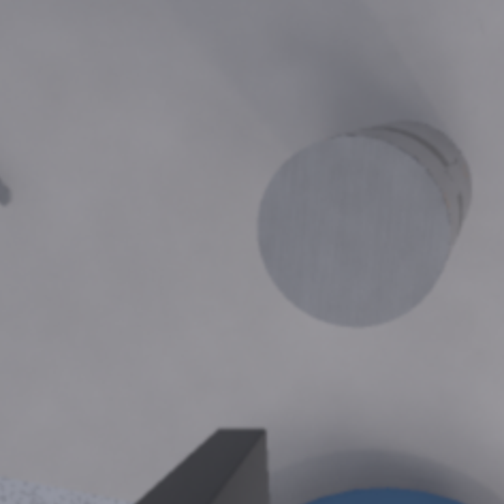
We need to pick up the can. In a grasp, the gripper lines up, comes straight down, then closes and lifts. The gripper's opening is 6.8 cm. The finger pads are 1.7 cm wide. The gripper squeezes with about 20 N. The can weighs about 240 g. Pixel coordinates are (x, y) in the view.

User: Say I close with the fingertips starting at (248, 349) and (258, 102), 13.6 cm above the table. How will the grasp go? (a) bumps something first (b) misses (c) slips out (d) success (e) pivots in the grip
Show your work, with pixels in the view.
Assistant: Way in: clear.
Between the pads: nothing. They close 0.2 cm short of it.
Answer: b
